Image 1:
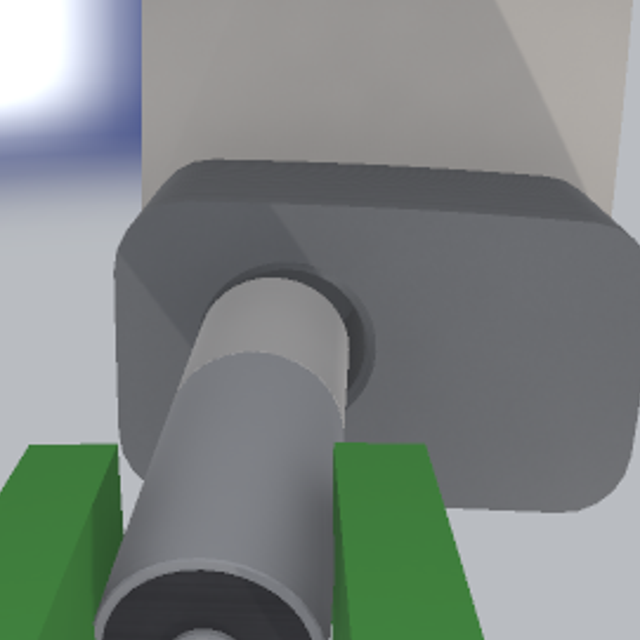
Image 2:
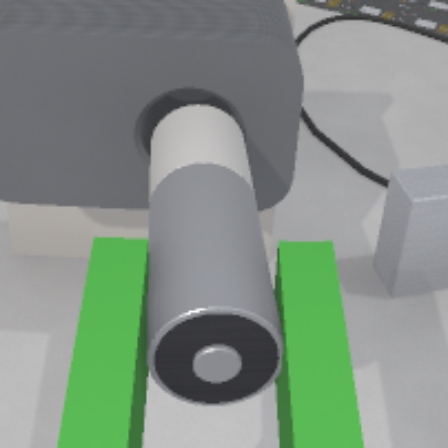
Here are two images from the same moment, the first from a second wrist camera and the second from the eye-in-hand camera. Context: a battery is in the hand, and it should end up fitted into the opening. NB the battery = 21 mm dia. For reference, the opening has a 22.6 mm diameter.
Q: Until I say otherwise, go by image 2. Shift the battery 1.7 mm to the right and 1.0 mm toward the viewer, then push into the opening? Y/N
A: No. That move goes the wrong way. Tilt the battery's back end 2° to the left and 4° away from the viewer, pivoting on its leading end. Move the battery 1.7 mm to the left and 1.0 mm toward the viewer. Then guide it straight in.
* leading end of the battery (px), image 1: [273, 346]
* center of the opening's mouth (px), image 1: [286, 348]
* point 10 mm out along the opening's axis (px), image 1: [283, 371]
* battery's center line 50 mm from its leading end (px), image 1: [233, 537]
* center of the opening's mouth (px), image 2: [190, 137]
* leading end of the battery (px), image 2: [197, 146]
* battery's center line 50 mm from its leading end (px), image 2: [209, 282]
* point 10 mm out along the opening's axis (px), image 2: [189, 161]
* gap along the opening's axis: 2.2 mm
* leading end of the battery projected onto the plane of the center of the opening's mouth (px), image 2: [197, 140]
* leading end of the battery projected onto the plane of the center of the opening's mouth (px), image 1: [274, 341]
